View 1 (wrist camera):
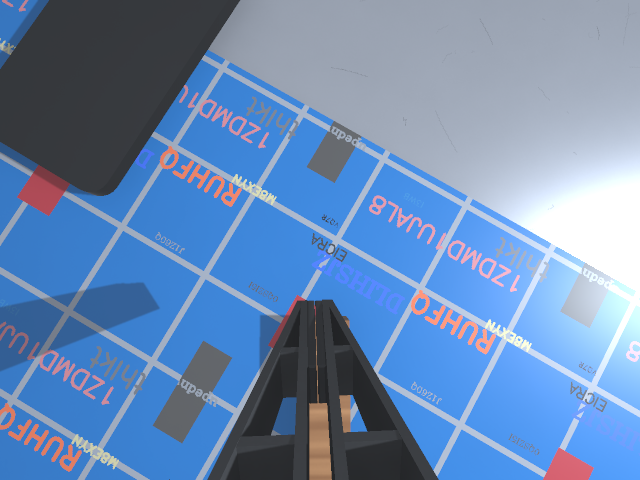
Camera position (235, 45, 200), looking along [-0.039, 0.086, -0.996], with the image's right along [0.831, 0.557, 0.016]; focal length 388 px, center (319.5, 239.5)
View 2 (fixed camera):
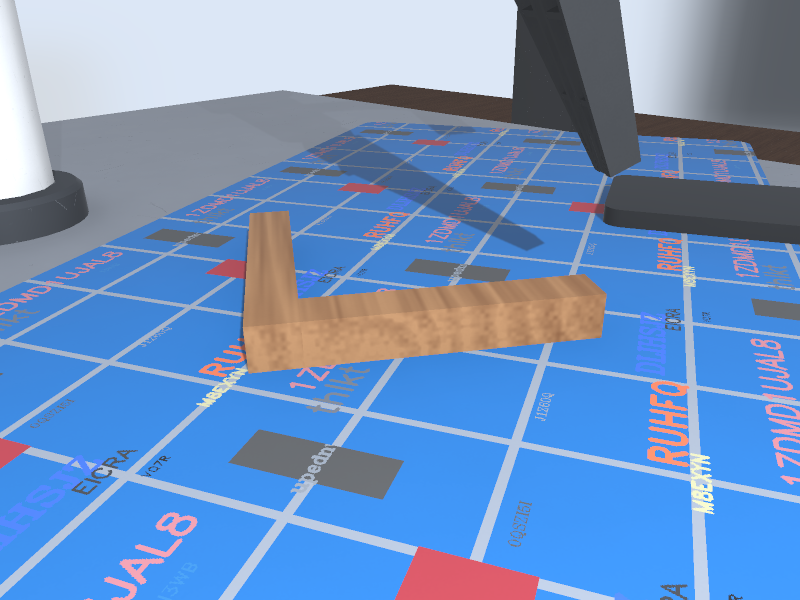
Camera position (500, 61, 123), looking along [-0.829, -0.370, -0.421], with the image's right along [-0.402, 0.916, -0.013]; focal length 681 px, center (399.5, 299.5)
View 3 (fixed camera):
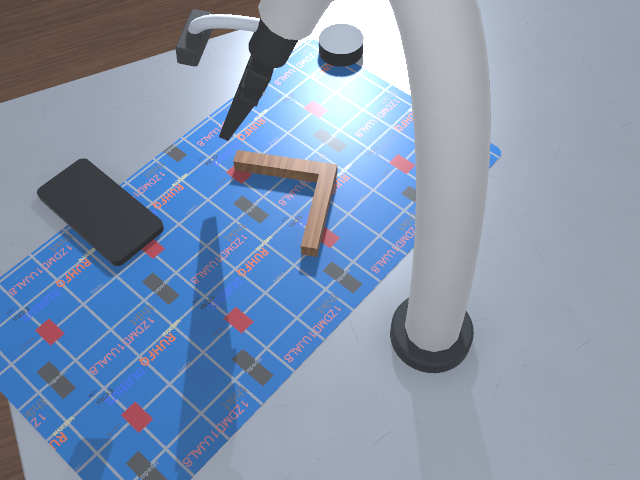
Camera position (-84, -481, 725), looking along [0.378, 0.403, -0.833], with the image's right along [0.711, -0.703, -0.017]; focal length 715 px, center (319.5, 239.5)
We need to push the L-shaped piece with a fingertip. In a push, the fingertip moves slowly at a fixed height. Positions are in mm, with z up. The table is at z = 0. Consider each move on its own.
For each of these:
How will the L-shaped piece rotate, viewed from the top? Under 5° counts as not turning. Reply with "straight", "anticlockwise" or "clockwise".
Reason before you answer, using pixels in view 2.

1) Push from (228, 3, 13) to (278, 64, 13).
Center of mass: (349, 294)
Path: (533, 264) to (676, 340)
Looking along the push, its line passes 79 mm left of the center of mass.
Pushing on the left turns it clockwise.
Answer: clockwise

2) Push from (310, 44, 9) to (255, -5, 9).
Center of mass: (349, 294)
Path: (602, 384) to (497, 293)
Looking along the push, its line passes 57 mm right of the center of mass.
Pushing on the right turns it counterclockwise.
Answer: anticlockwise

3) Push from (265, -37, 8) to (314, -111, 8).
Center of mass: (349, 294)
Path: (415, 294) to (193, 313)
Looking along the push, its line passes 2 mm left of the center of mass.
That leaves almost no lever to turn it.
Answer: straight

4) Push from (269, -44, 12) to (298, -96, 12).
Center of mass: (349, 294)
Path: (395, 287) to (248, 293)
The line of the push goes through the center of mass.
That leaves almost no lever to turn it.
Answer: straight

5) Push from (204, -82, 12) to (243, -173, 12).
Center of mass: (349, 294)
Path: (380, 226) to (185, 228)
Looking along the push, its line passes 77 mm right of the center of mass.
Pushing on the right turns it counterclockwise.
Answer: anticlockwise
